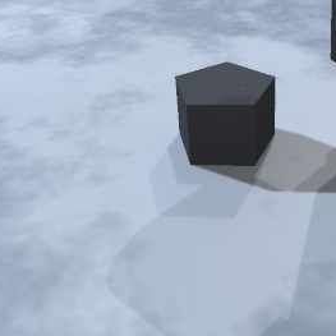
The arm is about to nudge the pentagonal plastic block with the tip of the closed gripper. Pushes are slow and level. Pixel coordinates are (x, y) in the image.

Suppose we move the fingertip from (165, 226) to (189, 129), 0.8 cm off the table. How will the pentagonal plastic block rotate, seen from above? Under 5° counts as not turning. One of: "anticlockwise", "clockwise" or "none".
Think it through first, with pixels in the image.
In the image, it goes mostly up.
The center of mass is at (224, 113). Projected to the push's height, it's at (224, 122).
The push's line passes left of the center of mass.
Pushing up, left of the center of mass, turns it clockwise.
Answer: clockwise
